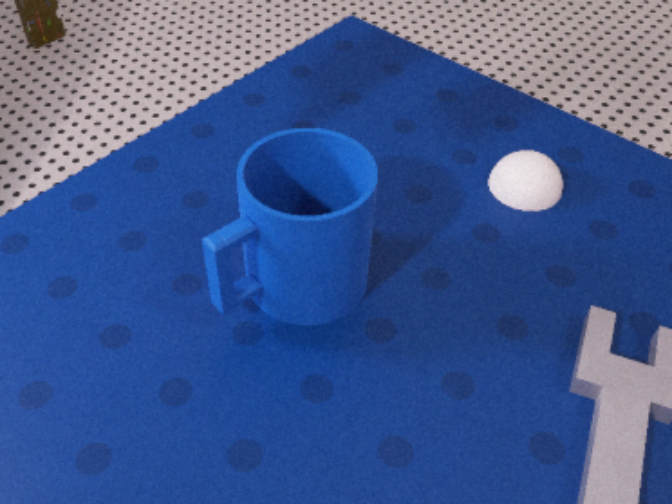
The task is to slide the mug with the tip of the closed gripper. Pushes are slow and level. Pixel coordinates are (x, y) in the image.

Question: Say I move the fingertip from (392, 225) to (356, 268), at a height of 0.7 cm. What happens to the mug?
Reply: It slides, and turns clockwise by about 20° (seen from above).
